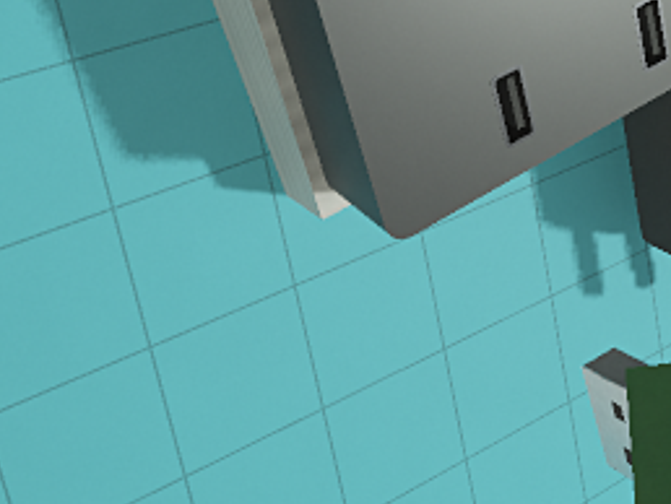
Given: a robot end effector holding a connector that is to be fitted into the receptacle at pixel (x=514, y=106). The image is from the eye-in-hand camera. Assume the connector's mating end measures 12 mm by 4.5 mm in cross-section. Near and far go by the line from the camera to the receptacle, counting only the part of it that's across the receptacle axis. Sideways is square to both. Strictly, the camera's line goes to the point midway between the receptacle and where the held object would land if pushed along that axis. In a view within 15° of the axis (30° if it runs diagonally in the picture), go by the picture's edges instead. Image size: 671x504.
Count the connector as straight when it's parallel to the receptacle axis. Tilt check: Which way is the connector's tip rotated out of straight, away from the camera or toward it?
The tip is rotated 11° away from the camera.

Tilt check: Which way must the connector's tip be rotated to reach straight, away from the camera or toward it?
The tip must be rotated 11° toward the camera.

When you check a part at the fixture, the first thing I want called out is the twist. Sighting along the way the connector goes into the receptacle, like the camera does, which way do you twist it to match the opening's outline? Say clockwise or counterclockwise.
counterclockwise

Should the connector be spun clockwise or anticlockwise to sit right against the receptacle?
anticlockwise

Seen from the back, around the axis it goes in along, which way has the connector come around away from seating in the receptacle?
Clockwise

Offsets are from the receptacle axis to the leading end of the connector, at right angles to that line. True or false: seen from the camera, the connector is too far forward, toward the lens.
True

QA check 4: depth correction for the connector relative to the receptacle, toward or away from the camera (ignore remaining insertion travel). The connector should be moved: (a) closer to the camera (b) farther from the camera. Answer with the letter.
b

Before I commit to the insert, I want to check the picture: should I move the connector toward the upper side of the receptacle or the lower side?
Move it toward the upper side in the picture.

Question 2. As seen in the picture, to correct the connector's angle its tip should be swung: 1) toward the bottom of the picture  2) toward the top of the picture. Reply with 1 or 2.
2

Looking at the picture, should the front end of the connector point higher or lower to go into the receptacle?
higher
